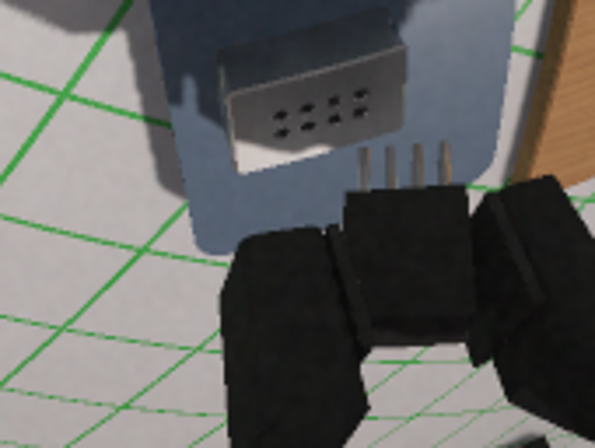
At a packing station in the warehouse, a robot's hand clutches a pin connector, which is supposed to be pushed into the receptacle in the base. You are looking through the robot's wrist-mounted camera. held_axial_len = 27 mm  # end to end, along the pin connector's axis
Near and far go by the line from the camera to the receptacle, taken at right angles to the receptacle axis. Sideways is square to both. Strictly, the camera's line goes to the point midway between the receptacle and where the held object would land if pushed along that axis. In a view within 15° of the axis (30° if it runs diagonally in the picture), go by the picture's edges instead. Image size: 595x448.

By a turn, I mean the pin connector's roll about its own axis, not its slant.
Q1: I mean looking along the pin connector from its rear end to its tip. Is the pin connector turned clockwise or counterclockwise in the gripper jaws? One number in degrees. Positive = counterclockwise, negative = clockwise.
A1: 13

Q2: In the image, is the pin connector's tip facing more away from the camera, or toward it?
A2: Away

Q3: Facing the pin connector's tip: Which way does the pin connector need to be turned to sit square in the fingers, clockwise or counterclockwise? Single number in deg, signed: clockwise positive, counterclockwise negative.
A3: -13
